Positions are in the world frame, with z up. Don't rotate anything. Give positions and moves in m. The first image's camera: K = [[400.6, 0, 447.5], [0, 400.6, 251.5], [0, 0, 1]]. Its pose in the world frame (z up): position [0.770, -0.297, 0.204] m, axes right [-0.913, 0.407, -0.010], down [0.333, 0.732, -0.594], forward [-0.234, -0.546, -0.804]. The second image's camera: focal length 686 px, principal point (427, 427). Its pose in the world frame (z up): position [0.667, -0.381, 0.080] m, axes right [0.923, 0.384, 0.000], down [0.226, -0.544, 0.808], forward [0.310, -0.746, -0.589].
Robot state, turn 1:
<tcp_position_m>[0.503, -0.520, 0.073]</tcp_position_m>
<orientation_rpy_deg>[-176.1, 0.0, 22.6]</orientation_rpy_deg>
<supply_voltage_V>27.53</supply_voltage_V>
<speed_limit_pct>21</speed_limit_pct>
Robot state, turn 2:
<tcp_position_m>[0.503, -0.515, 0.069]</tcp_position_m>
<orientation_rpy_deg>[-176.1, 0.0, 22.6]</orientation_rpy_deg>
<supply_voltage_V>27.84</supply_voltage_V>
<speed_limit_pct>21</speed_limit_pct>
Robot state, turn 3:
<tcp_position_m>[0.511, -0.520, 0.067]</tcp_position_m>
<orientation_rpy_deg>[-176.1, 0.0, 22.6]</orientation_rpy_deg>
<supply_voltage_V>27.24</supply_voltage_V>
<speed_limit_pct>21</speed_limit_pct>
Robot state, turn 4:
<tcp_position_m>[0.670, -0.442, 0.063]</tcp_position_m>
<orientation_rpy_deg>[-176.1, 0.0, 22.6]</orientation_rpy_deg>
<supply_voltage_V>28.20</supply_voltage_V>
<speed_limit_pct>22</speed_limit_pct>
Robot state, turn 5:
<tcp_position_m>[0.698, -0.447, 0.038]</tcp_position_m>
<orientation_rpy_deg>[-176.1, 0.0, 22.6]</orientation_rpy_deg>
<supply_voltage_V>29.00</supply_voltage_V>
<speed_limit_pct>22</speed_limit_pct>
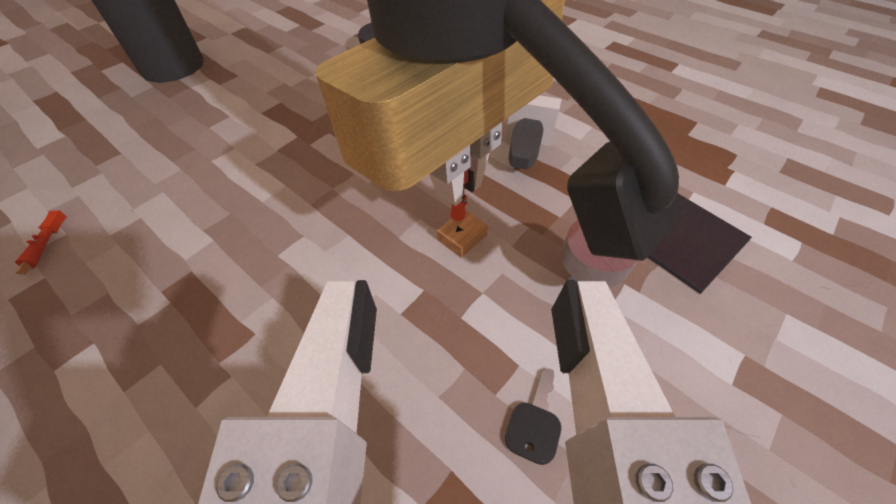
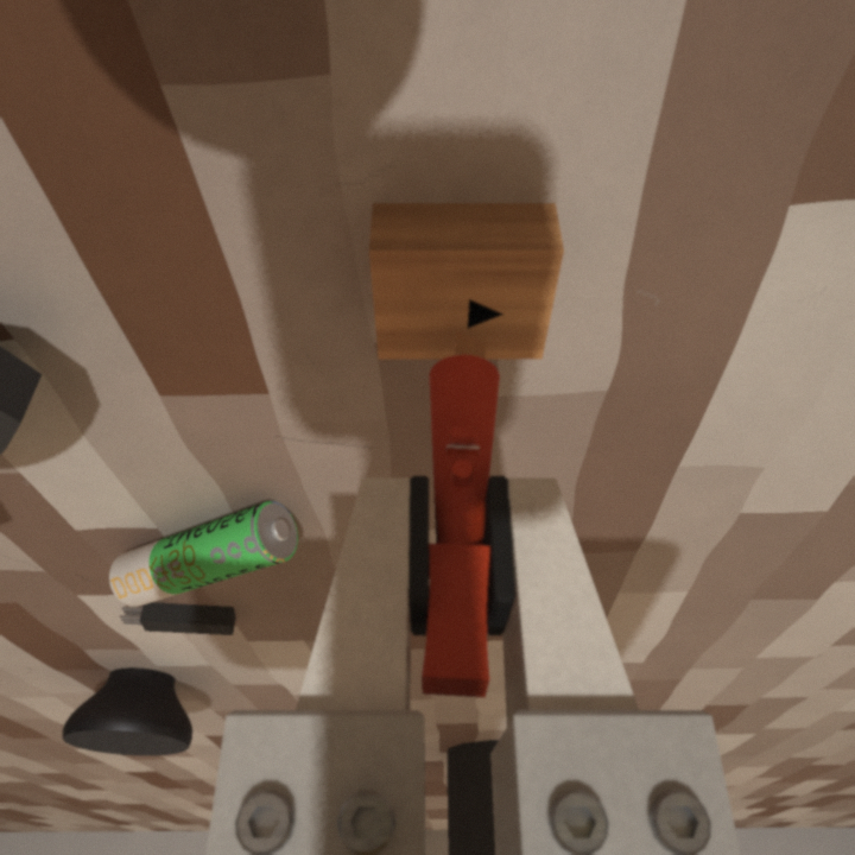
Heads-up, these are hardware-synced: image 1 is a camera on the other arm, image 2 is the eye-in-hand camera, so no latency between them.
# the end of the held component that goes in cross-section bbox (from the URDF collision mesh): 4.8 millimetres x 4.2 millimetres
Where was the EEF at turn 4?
[0.670, -0.442, 0.063]

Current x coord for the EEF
0.698

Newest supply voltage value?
29.00 V
